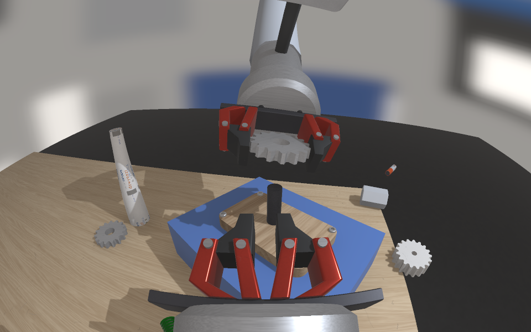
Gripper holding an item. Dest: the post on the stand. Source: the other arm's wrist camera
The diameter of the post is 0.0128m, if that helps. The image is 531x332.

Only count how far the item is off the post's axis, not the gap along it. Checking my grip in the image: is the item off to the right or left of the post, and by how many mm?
Right, 2.2 mm
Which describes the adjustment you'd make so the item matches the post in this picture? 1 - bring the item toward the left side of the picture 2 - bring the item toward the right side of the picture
1
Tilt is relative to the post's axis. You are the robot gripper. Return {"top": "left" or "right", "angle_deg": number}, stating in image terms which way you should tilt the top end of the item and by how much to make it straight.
{"top": "left", "angle_deg": 7}
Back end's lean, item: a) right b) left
a
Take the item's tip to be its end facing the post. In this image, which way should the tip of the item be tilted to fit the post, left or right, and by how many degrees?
Right, 7 degrees
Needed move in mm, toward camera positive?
3.9 mm
